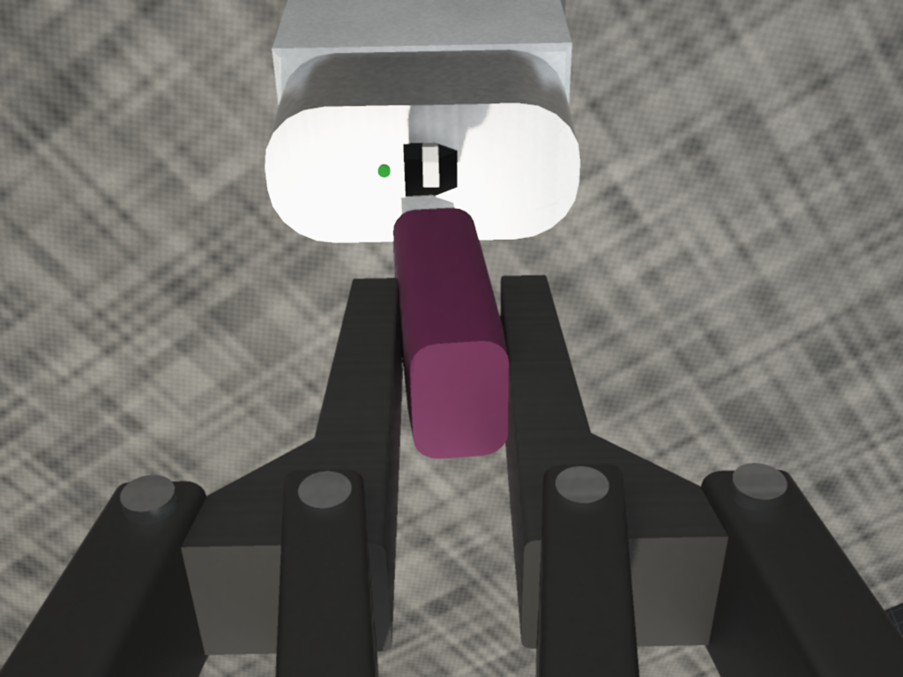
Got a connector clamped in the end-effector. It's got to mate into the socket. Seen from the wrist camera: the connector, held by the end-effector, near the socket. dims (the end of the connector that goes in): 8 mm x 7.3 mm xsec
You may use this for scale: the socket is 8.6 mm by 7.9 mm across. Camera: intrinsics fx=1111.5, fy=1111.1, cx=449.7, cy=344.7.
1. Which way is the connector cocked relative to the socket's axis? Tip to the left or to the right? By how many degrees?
Left, 4 degrees

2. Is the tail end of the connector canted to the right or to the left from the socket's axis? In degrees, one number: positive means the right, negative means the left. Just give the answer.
4

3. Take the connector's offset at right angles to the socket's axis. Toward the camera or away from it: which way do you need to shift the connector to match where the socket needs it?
Toward

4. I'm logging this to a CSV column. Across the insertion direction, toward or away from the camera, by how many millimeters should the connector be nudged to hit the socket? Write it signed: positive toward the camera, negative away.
2.9

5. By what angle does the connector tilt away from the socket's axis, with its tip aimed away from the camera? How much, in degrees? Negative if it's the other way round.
5
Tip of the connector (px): (427, 221)
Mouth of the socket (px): (430, 169)
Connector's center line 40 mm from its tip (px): (455, 374)
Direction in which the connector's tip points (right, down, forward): [-0.09, -0.51, 0.86]
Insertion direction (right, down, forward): [-0.01, -0.59, 0.81]
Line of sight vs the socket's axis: 27 degrees
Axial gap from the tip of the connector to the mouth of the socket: 1.00 cm
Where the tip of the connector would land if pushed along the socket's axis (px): (428, 187)
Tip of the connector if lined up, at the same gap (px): (430, 203)
